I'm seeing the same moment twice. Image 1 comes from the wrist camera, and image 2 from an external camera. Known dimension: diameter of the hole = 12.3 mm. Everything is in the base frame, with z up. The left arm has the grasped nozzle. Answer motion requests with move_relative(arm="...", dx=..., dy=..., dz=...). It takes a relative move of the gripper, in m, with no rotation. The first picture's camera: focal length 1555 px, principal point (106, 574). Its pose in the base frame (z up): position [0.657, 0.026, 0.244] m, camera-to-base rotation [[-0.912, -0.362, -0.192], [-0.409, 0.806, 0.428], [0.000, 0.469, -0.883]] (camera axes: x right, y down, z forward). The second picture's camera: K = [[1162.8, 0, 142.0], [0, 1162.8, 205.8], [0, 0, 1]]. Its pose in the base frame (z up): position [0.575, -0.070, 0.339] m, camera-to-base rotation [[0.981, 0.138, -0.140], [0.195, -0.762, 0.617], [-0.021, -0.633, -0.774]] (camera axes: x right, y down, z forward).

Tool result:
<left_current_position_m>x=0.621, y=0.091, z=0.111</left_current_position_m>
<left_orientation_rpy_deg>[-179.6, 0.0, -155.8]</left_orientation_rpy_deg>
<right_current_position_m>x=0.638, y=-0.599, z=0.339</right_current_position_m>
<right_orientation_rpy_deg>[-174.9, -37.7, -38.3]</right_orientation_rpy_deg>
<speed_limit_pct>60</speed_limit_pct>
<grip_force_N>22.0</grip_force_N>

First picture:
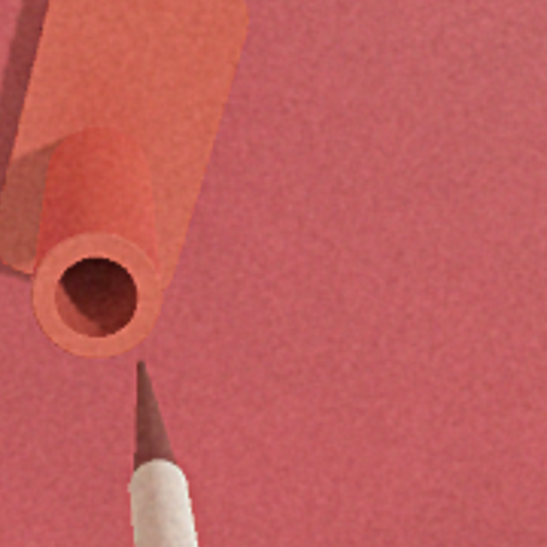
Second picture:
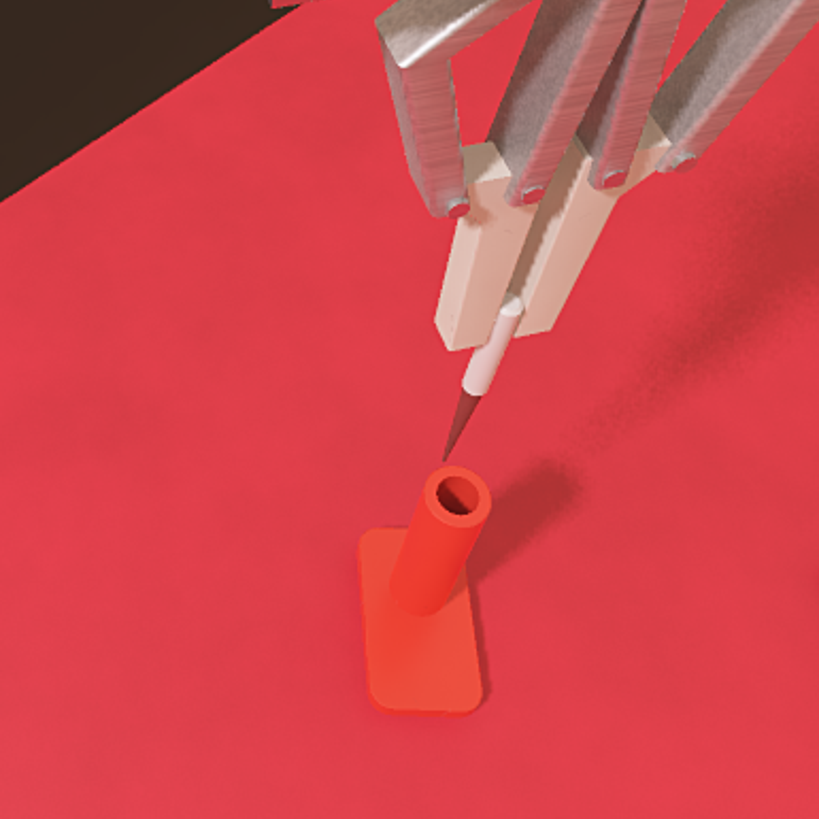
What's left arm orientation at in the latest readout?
[-179.6, 0.0, -155.8]

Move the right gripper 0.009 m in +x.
move_relative(arm="right", dx=0.009, dy=0.000, dz=0.000)
